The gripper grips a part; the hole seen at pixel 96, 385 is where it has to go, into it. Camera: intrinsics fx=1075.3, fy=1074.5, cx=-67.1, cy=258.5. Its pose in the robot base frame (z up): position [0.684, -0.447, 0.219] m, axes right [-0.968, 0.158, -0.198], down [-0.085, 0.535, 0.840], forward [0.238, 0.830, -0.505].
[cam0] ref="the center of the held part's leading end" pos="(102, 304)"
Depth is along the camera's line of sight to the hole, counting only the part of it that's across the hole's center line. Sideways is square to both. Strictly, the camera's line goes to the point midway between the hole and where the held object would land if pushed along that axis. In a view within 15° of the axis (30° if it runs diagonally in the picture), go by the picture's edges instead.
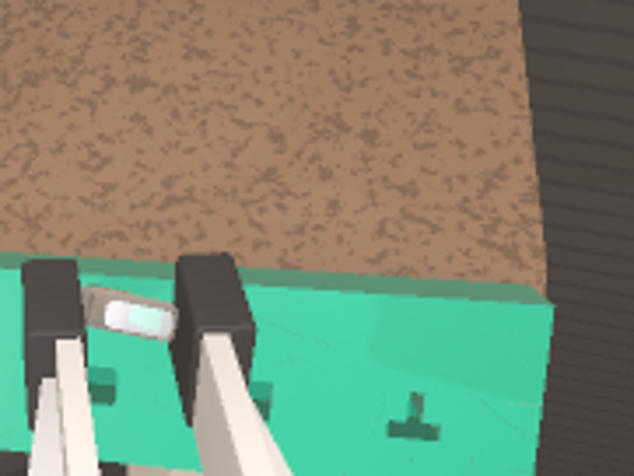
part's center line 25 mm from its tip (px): (117, 310)
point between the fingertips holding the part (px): (124, 305)
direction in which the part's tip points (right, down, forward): [0.06, 0.00, 1.00]
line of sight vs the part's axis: 6.1°
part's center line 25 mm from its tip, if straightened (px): (82, 337)
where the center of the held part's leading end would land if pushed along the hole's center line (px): (105, 299)
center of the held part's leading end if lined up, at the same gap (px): (93, 391)

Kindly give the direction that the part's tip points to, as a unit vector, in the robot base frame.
[0.18, 0.84, -0.51]

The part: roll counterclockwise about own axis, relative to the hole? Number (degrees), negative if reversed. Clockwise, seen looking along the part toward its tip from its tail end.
-8.5

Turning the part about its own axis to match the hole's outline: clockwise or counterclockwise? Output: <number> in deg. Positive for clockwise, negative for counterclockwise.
-8.5

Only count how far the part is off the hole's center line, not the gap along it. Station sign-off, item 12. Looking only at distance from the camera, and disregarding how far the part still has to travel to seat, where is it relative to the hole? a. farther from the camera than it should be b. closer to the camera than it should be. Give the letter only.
b

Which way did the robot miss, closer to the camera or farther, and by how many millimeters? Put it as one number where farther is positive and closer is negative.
-16.2 mm

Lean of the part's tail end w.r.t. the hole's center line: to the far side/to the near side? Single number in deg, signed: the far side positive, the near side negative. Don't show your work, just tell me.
-15.3

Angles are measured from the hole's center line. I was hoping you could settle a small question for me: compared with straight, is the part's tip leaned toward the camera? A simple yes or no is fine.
No

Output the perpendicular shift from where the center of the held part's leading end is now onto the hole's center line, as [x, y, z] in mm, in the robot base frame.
[0.4, 11.8, 12.6]

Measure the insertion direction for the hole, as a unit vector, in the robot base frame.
[-0.03, 0.73, -0.68]

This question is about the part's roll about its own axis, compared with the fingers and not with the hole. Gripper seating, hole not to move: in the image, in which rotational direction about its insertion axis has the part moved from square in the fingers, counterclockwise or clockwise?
Clockwise

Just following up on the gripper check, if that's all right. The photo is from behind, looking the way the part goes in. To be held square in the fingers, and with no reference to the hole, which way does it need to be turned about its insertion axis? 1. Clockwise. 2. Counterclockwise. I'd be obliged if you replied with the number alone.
2
